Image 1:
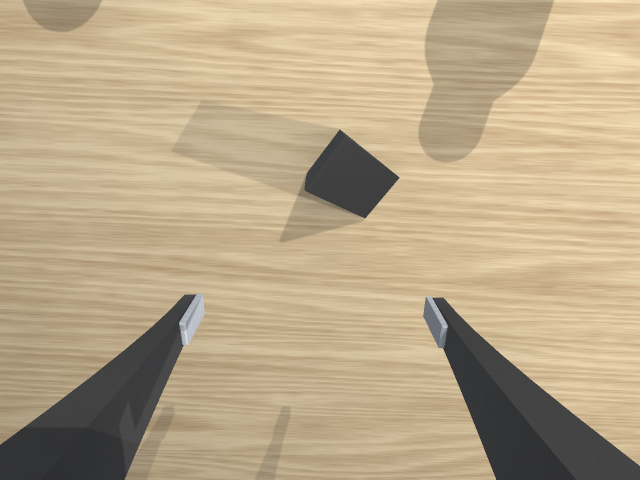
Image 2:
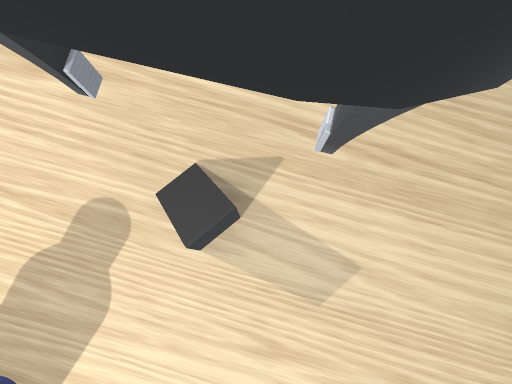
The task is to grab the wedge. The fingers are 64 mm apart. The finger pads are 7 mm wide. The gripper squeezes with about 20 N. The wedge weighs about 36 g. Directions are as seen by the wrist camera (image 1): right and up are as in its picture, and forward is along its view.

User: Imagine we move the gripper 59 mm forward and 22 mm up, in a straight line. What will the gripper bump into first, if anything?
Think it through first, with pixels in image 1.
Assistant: Path of the gripper's tip: (314, 304) to (315, 231)
Height above the table: 139 mm to 76 mm
Nothing is in the way.
Answer: Nothing

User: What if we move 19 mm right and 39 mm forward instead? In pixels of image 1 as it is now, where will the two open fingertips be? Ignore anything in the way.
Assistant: (284, 286) and (445, 288)

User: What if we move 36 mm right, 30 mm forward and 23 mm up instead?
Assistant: (326, 226) and (497, 229)
